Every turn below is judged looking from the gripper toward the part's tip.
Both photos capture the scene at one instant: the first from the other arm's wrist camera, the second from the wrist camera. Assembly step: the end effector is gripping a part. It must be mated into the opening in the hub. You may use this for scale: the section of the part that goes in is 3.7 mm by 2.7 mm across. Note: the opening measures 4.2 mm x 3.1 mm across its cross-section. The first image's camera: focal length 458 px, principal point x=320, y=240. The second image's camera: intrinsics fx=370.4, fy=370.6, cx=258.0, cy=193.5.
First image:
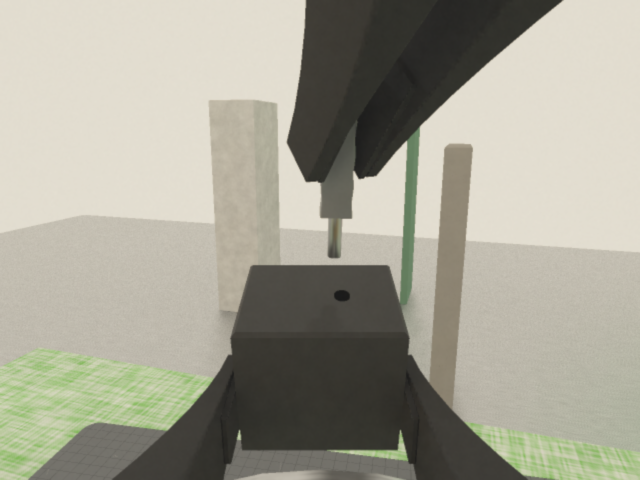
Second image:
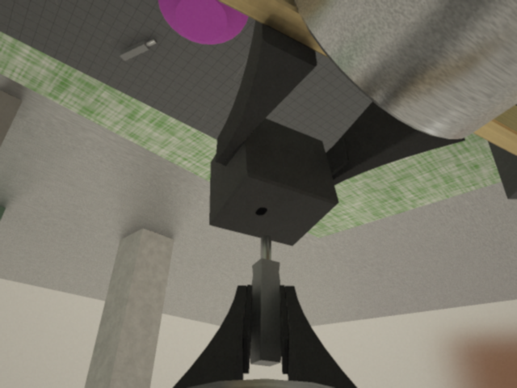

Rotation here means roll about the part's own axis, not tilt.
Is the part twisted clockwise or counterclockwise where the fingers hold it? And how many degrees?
clockwise, 28.3 deg
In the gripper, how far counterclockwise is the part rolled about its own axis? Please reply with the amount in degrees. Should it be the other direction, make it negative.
-28.3
